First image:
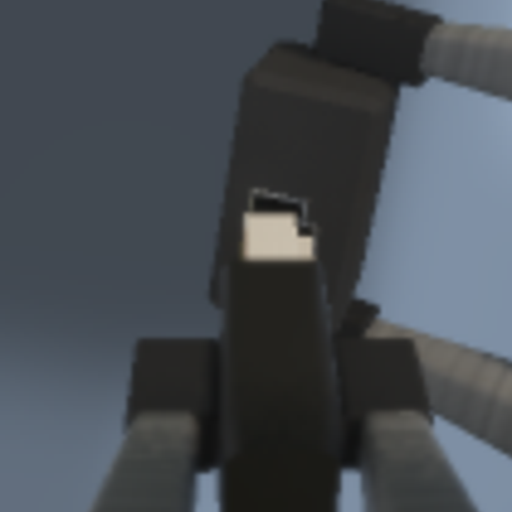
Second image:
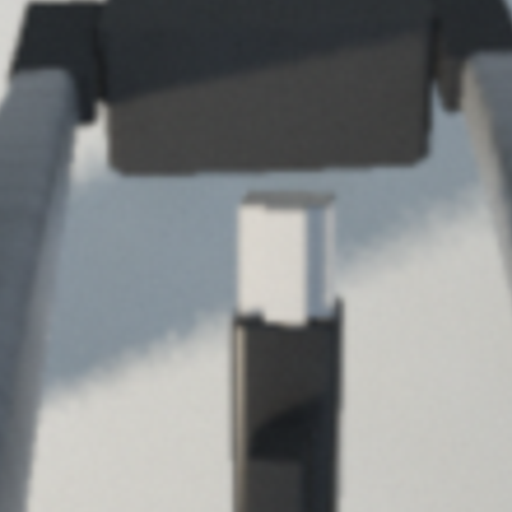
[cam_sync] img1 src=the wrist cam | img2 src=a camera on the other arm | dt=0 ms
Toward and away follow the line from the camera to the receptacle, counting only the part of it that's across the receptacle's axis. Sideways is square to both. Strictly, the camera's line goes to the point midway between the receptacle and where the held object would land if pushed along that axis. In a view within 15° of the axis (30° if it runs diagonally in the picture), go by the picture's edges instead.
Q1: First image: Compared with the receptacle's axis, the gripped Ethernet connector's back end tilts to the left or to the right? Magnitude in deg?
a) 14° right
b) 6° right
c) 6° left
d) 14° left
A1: a

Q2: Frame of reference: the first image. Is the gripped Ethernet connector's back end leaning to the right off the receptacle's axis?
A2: yes

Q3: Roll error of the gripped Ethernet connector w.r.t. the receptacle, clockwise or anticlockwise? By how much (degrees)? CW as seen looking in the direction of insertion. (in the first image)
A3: 9° anticlockwise

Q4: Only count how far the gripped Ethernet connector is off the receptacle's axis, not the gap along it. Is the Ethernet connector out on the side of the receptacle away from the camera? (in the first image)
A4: No

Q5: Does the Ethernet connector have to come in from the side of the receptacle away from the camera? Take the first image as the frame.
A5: No

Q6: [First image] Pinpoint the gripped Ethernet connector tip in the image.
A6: (269, 252)

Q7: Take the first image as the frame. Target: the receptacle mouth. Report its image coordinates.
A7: (272, 236)

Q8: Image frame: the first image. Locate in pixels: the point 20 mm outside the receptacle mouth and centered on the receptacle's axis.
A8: (236, 297)

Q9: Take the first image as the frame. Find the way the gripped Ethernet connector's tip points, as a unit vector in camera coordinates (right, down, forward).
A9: [0.08, -0.44, 0.89]

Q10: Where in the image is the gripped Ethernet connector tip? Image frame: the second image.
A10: (288, 198)

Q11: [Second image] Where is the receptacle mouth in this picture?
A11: (301, 130)

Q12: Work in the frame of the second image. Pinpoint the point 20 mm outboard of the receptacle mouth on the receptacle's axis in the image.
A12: (301, 264)

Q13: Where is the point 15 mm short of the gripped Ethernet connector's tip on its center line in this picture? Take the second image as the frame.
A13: (288, 308)

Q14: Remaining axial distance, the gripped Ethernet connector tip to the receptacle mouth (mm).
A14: 9 mm

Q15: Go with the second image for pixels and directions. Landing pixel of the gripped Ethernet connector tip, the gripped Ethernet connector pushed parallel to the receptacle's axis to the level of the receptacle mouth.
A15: (287, 136)

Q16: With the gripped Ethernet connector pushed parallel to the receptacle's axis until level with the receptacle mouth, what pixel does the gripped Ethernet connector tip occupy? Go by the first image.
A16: (284, 227)
